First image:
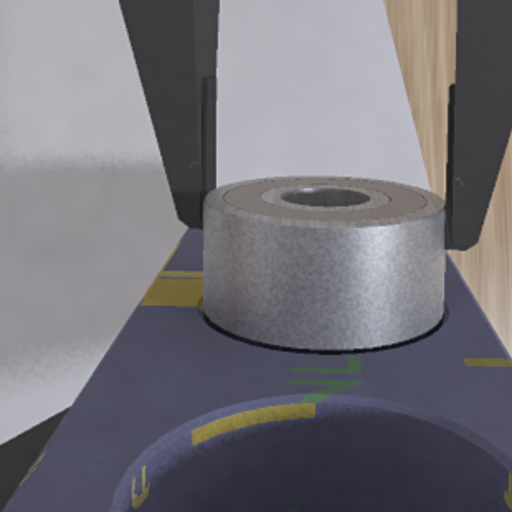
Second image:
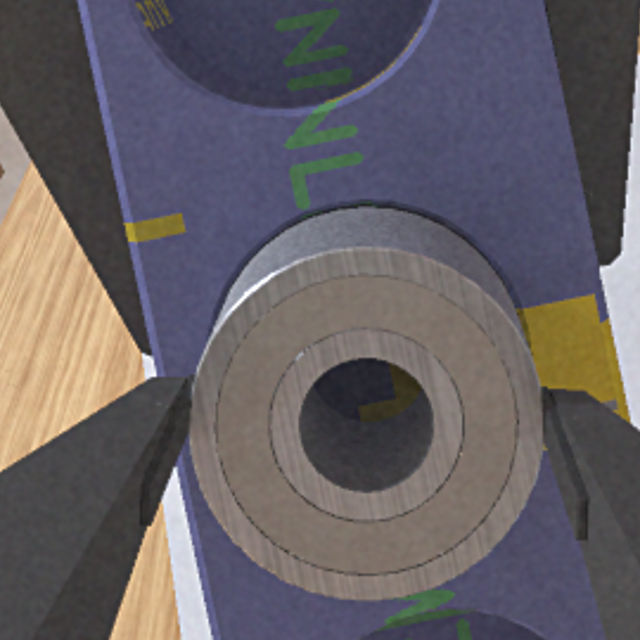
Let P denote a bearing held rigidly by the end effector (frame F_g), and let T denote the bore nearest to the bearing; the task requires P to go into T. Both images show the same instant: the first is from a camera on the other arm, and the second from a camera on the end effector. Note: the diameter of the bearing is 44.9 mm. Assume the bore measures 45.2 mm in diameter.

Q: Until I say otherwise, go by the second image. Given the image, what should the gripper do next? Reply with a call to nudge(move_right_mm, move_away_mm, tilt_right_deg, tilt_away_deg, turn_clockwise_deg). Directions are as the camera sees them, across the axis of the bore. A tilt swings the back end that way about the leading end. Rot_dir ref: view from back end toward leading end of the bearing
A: nudge(0.0, 0.0, 0, 0, 0)
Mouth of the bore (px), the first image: x=322, y=303
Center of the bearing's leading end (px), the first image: x=322, y=301
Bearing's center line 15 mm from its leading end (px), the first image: x=324, y=222
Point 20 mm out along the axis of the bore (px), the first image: x=324, y=198
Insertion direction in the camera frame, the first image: [-0.02, 1.00, 0.06]
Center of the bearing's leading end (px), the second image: x=368, y=363
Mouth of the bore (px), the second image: x=368, y=362
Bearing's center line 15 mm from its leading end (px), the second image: x=367, y=408
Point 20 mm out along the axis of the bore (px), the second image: x=366, y=423
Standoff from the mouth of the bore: 0.3 mm
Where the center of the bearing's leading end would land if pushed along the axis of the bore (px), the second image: x=368, y=362
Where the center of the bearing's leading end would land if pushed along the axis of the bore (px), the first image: x=322, y=302
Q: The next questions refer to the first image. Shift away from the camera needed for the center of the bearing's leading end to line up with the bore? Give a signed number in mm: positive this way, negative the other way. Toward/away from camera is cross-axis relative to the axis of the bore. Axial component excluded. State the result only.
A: 0.0
